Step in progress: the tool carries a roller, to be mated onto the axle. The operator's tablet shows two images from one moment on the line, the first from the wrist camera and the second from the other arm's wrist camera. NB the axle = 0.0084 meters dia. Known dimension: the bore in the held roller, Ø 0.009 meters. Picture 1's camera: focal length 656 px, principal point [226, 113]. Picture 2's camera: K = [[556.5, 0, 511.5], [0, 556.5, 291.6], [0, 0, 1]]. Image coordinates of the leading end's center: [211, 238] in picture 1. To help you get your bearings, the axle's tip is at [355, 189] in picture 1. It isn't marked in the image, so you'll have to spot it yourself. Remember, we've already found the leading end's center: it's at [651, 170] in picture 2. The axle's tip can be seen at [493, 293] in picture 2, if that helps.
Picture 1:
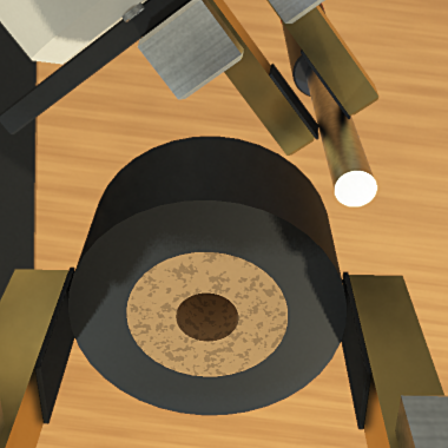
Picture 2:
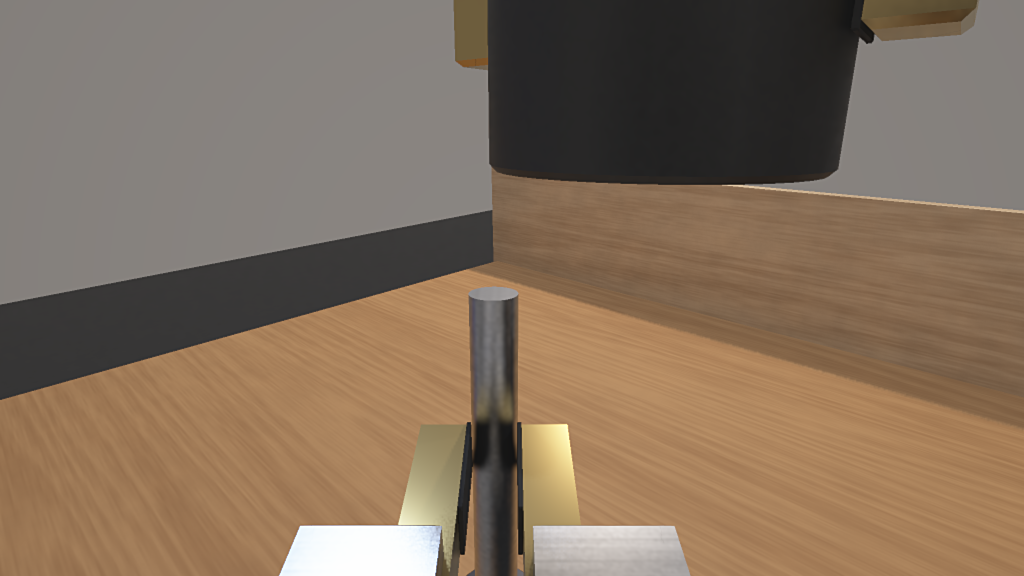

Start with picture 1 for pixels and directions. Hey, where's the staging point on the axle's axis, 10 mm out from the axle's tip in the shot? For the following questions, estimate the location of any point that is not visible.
[364, 217]
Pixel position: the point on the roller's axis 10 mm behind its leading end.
[209, 276]
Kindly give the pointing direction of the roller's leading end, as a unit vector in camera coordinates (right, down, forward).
[0.02, -0.43, 0.90]
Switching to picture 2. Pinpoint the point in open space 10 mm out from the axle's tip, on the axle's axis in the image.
[492, 234]
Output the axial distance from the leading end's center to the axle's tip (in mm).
21.5
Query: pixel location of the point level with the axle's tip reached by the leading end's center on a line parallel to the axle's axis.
[639, 335]
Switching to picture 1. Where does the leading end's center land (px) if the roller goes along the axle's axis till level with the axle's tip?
[215, 172]
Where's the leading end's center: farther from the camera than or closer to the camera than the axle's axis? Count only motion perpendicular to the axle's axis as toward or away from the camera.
Closer
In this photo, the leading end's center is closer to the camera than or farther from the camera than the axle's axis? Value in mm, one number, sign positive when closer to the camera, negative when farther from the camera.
7.6
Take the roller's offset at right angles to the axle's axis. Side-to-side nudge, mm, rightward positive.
27.3 mm
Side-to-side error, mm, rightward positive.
-27.3 mm
